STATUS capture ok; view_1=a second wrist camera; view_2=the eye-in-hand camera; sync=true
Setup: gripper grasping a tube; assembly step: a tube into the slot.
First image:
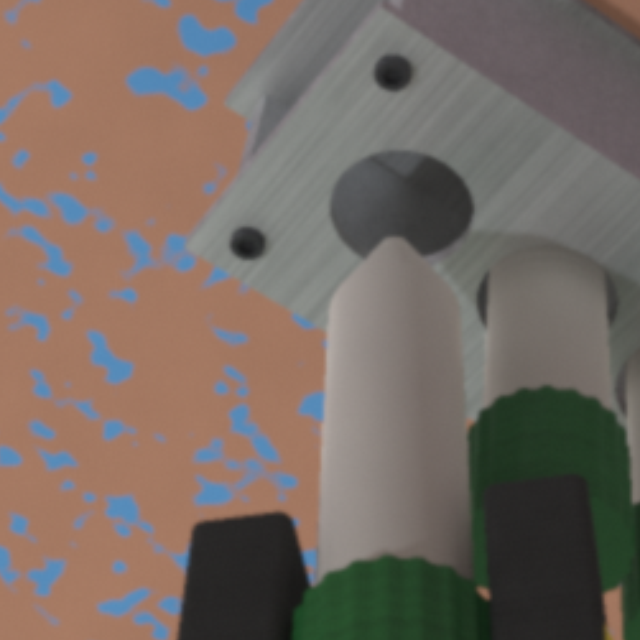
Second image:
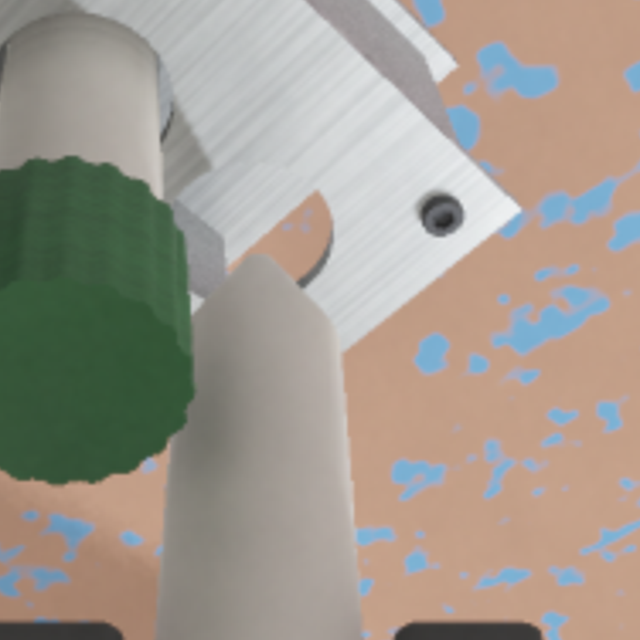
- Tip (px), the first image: x=394, y=249
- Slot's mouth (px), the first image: x=402, y=211
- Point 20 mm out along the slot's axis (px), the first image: x=389, y=319
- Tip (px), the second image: x=258, y=268
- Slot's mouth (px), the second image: x=248, y=238
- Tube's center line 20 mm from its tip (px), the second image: x=258, y=411
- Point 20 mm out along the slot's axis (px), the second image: x=264, y=366
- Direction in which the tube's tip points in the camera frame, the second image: [0.00, -0.65, 0.76]
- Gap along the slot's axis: 6.4 mm
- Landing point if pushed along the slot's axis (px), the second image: x=253, y=231
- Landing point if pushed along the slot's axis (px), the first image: x=398, y=216
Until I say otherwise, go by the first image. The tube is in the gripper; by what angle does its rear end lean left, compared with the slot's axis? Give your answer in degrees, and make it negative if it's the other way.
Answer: -4
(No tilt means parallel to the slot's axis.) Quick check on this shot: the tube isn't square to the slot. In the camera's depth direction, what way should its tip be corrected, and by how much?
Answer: Toward the camera, 2°
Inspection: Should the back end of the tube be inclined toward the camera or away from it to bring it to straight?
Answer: The back end should be inclined 2° away from the camera.
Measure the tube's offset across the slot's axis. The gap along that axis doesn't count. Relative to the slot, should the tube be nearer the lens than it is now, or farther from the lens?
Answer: Nearer
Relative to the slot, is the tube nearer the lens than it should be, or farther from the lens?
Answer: Farther
